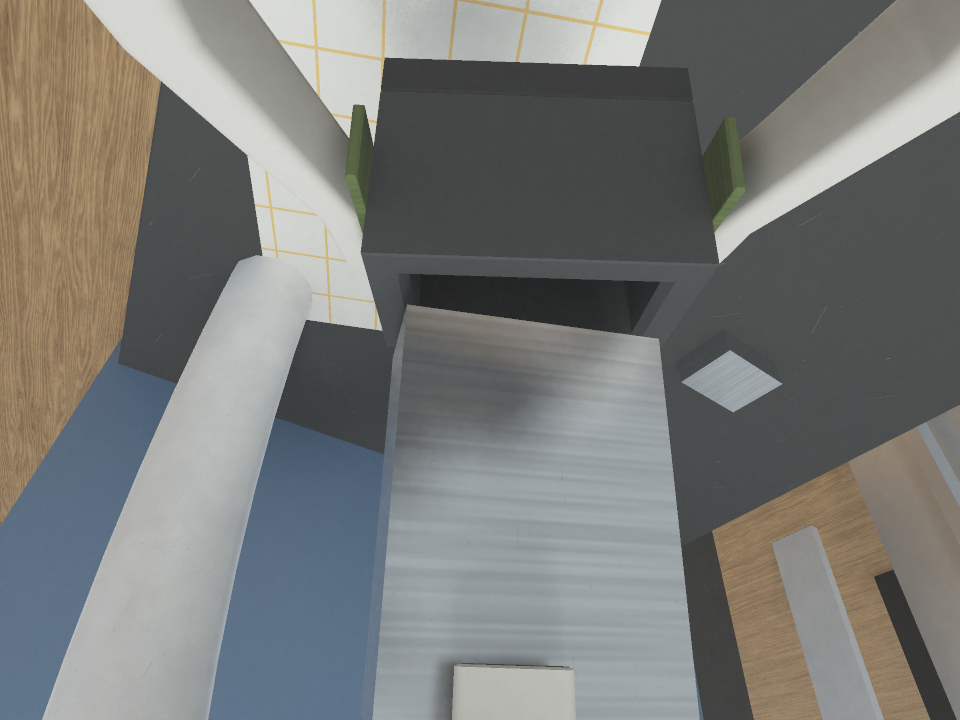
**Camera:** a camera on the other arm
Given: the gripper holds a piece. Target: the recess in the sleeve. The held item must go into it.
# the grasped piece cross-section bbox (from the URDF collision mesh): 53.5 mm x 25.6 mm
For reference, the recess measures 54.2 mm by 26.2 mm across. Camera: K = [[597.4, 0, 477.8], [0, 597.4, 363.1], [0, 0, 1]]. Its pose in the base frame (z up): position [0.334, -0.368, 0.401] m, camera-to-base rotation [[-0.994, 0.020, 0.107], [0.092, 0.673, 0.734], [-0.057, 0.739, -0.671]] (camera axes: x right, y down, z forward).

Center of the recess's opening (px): (529, 312)
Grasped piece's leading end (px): (519, 347)
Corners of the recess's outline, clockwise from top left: (407, 278), (663, 286), (631, 340), (417, 333)
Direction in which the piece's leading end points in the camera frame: [0.02, -0.92, 0.40]
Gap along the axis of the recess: 10 mm
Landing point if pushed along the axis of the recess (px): (519, 307)
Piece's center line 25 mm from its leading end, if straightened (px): (520, 458)
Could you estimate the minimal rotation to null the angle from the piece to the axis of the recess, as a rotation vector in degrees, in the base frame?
[0, 0, 0]
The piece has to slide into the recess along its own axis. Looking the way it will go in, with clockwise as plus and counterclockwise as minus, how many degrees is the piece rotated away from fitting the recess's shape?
+12.4°
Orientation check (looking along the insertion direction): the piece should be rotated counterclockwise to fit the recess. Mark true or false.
True
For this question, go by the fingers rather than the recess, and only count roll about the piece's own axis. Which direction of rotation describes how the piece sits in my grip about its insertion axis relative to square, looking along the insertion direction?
Clockwise
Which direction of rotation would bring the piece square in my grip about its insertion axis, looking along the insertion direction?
Counterclockwise
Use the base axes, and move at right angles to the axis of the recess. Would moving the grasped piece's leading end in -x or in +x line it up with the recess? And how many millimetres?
2 mm -x
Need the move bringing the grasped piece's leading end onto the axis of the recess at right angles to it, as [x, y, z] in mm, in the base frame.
[-2.2, 2.4, -0.8]
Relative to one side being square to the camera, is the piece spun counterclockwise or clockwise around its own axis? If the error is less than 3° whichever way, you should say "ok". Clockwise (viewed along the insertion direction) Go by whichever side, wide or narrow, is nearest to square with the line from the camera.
Clockwise
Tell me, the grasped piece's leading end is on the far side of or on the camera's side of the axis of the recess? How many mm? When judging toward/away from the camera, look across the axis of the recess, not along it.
2 mm to the camera's side
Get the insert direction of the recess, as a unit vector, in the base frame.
[0.00, -0.32, -0.95]
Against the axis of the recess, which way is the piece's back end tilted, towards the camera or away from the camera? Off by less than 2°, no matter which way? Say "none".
none
